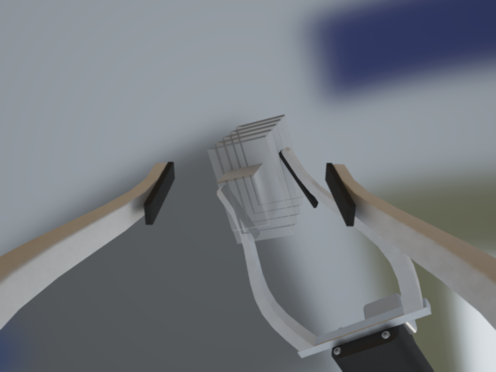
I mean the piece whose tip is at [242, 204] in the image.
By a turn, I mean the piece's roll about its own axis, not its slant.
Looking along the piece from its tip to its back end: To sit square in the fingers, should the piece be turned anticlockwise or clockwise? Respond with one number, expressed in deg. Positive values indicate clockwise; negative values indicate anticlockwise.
-18.9

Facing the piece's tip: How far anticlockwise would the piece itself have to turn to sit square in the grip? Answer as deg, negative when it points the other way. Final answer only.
+18.9

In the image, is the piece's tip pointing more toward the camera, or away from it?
toward

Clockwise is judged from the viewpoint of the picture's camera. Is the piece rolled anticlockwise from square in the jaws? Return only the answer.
no
